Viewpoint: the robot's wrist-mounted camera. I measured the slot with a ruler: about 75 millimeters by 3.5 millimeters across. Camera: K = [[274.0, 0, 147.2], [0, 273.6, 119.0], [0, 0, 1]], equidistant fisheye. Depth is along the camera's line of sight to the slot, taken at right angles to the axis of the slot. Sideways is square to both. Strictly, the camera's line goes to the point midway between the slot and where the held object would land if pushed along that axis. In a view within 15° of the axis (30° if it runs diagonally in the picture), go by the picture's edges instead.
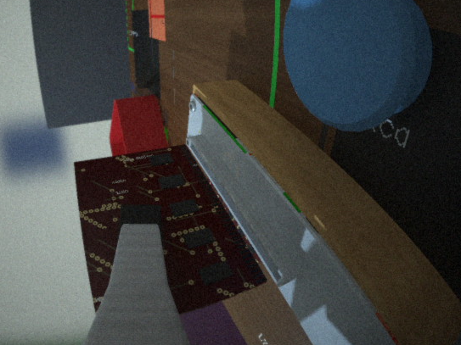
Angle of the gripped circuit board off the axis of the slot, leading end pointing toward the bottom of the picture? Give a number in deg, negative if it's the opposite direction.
1
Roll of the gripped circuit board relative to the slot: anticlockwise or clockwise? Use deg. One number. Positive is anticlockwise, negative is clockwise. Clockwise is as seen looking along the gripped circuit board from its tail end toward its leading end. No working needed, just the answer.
-1
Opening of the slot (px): (227, 199)
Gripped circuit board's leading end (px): (219, 201)
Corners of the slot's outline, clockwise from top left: (190, 141), (281, 277), (277, 281), (190, 147)
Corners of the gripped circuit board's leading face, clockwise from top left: (186, 145), (265, 276), (264, 278), (186, 148)
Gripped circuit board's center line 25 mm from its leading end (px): (157, 217)
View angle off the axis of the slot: 64 degrees
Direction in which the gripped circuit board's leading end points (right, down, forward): [0.96, -0.13, 0.23]
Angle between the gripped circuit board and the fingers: 75 degrees
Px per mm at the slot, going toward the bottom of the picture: 2.5
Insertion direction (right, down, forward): [0.96, -0.14, 0.23]
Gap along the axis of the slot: 3.0 mm
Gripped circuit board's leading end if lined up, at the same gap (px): (221, 201)
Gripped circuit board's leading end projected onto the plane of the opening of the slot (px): (226, 199)
